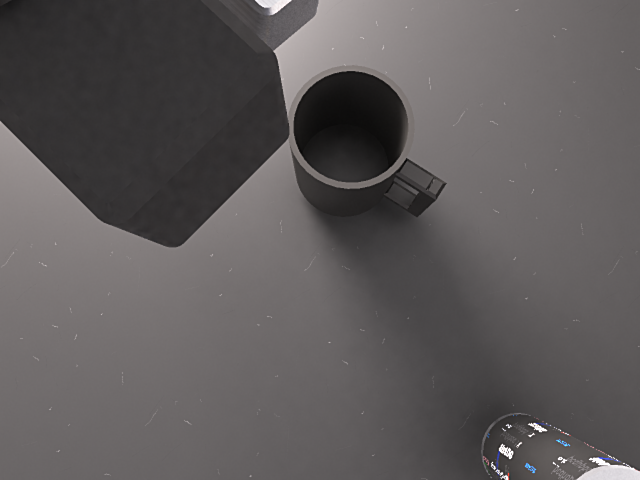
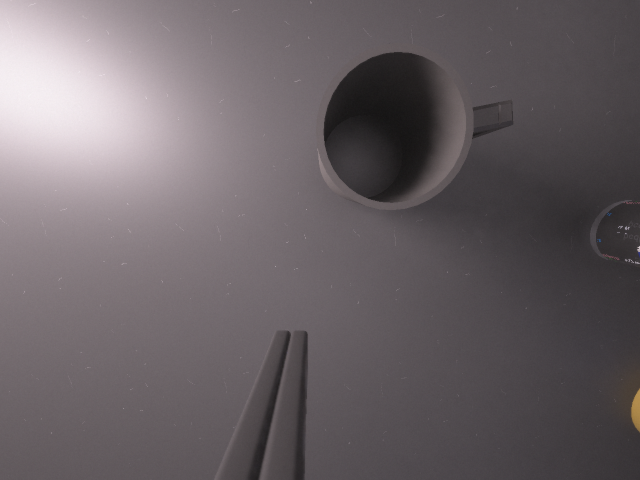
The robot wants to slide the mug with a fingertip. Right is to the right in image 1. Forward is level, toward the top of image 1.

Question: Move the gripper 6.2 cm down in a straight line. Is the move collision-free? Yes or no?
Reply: Yes
